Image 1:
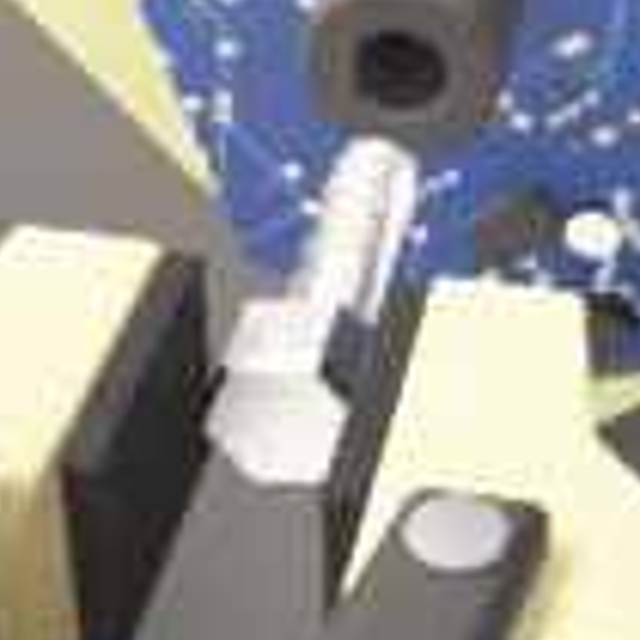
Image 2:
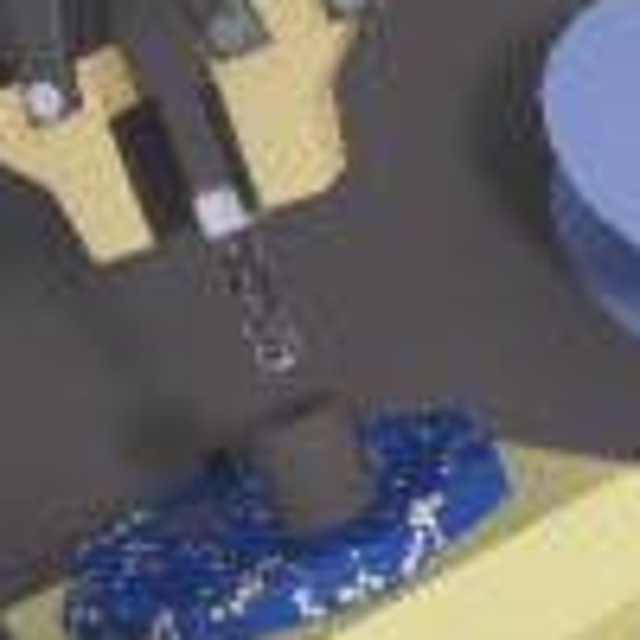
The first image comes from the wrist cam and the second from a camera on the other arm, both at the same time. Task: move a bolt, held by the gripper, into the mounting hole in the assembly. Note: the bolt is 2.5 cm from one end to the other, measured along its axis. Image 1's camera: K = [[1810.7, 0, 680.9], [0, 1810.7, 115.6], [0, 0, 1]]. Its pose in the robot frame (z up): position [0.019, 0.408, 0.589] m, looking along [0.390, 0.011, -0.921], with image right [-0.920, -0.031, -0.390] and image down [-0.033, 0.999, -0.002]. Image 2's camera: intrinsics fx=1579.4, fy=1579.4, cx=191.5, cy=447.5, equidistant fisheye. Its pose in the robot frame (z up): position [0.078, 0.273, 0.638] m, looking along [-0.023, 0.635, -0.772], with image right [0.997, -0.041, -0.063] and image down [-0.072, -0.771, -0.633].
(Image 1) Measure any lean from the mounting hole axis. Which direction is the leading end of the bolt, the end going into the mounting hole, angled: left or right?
right

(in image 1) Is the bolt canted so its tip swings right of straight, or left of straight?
Right

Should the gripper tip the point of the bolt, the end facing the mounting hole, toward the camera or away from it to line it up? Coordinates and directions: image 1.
Toward the camera

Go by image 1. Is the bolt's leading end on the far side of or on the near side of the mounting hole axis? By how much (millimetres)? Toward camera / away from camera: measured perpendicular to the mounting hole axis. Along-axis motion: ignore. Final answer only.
Far side, 4.3 mm
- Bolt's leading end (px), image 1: (378, 175)
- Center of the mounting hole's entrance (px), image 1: (399, 76)
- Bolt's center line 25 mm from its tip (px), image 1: (285, 424)
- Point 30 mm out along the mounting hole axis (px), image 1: (308, 375)
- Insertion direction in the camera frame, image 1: [0.04, -0.58, 0.82]
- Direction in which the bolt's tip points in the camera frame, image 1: [0.07, -0.54, 0.84]
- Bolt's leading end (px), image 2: (282, 361)
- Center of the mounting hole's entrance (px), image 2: (287, 411)
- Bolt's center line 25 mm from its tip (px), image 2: (216, 185)
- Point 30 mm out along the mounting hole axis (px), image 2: (203, 199)
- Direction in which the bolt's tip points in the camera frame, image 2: [0.35, 0.89, 0.28]
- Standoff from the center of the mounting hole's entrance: 5.8 mm
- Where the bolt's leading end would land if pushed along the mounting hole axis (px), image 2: (298, 400)
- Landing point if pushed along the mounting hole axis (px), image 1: (393, 126)
